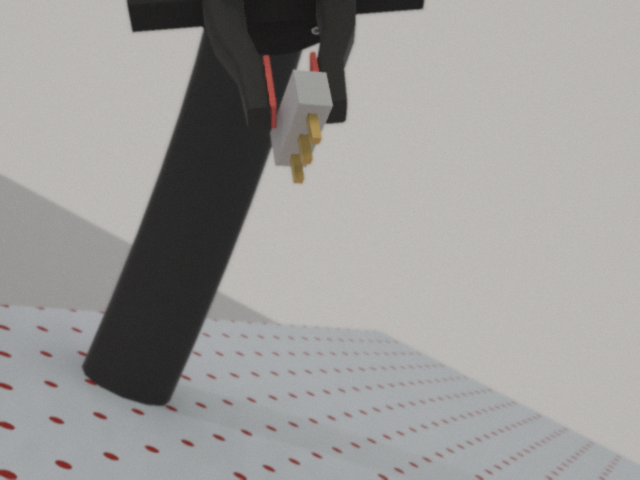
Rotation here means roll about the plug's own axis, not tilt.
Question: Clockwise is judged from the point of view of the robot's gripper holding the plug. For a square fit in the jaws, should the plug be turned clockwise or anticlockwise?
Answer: Clockwise
